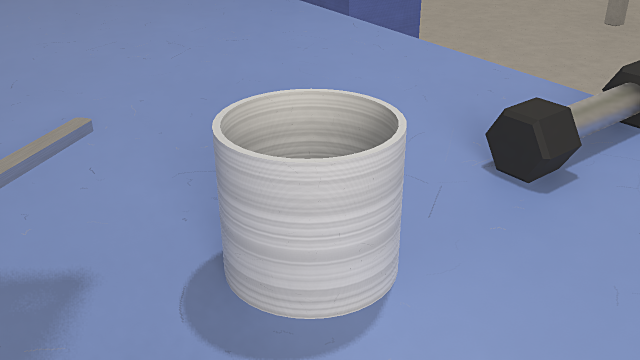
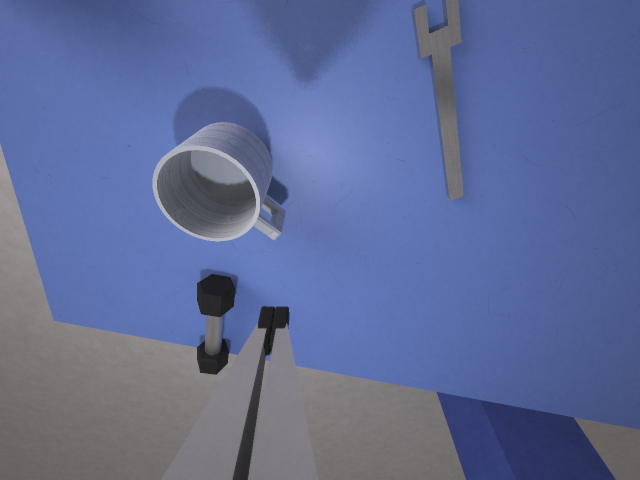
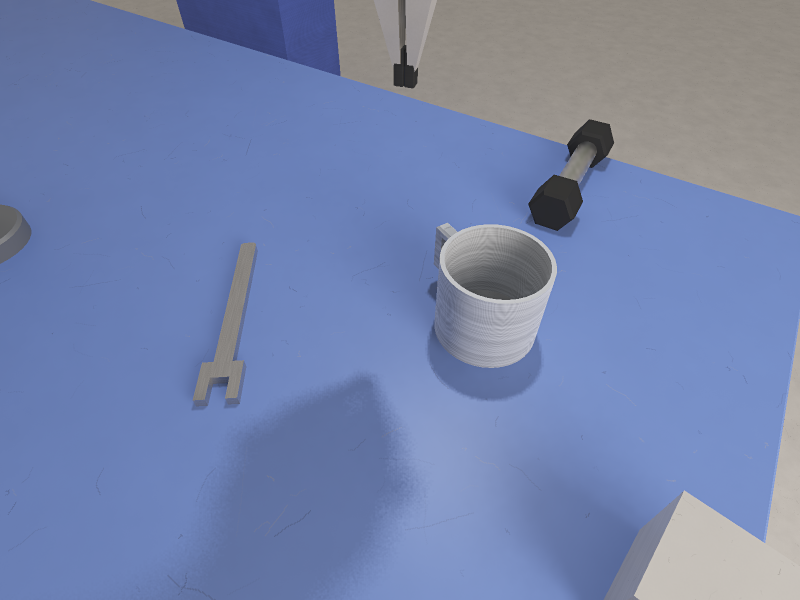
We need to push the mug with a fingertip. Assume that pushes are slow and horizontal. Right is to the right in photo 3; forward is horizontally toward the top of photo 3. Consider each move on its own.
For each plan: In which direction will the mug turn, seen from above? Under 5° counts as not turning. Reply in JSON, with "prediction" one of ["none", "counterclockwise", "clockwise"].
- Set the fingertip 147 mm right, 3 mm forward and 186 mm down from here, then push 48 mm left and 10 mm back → {"prediction": "none"}
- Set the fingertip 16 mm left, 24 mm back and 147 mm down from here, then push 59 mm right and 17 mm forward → {"prediction": "clockwise"}
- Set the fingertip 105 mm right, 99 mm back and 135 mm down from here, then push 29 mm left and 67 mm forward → {"prediction": "none"}
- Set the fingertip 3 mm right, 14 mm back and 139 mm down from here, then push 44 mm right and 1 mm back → {"prediction": "none"}
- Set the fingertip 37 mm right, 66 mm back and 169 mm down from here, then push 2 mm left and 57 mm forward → {"prediction": "clockwise"}
